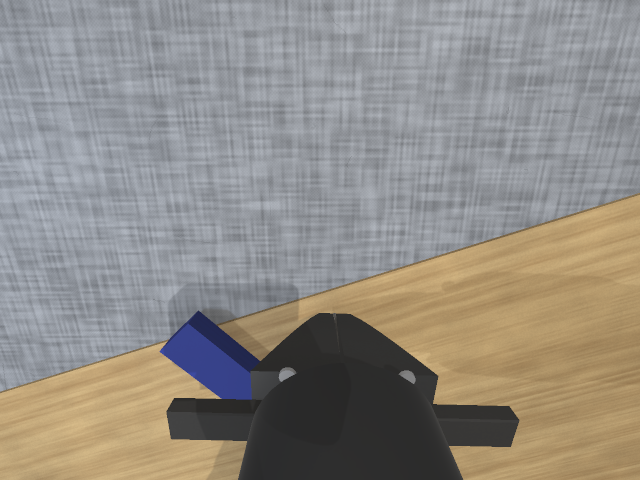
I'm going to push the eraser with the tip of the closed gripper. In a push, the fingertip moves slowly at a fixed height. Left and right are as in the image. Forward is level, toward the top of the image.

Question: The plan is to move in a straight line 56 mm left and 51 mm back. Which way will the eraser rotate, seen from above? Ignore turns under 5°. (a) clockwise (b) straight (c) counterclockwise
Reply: a

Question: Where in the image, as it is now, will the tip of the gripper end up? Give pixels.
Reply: [229, 403]

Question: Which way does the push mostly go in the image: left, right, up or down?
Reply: left

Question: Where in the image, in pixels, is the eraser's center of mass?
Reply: [221, 364]
